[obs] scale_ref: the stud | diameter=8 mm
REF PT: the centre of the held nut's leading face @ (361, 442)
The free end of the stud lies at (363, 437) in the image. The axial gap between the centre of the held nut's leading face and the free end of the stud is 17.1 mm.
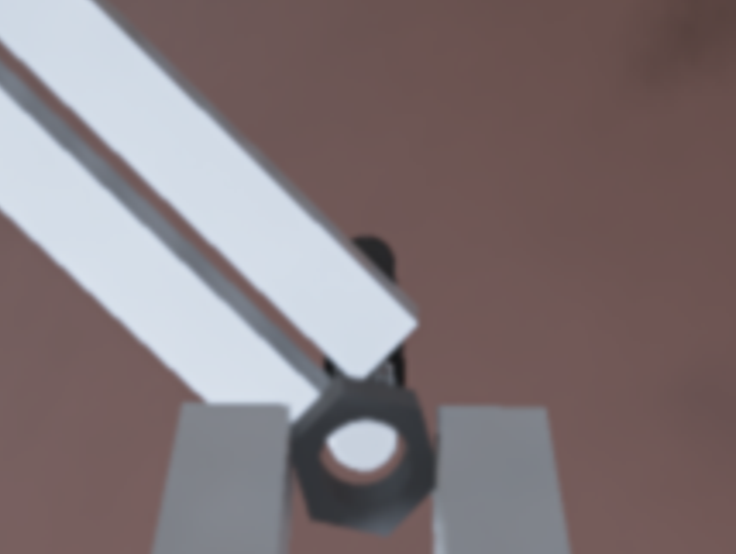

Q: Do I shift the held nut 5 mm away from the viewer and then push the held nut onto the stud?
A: Not yet. Tilt the held nut's back end 3° to the left, pivoting on its leading end. Then make that move, and guide it straight on.
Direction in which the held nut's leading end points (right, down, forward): [-0.06, -0.30, 0.95]
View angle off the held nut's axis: 18°
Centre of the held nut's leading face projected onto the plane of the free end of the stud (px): (362, 394)
